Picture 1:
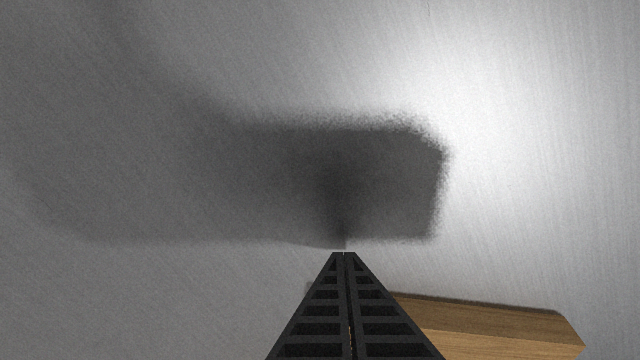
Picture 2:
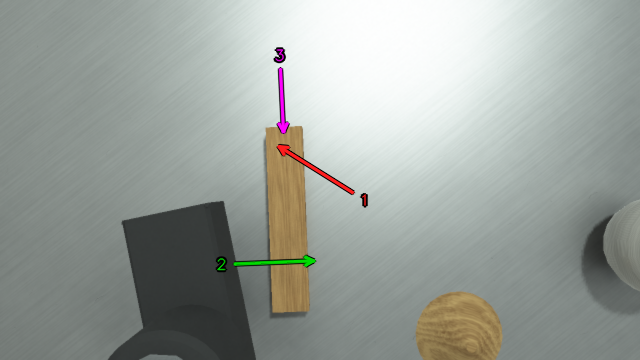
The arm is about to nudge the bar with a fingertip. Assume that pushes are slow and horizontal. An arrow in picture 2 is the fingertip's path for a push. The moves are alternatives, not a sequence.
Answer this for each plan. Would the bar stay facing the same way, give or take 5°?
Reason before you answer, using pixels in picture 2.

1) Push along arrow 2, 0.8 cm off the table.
Center of mass: [288, 218]
Path: [235, 263] to [313, 260]
Looking along the push, its line passes 3.3 cm right of the center of mass.
Pushing on the right turns it counterclockwise.
Answer: No

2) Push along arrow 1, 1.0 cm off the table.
Center of mass: [288, 218]
Path: [352, 192] to [279, 146]
Looking along the push, its line passes 4.3 cm right of the center of mass.
Pushing on the right turns it counterclockwise.
Answer: No
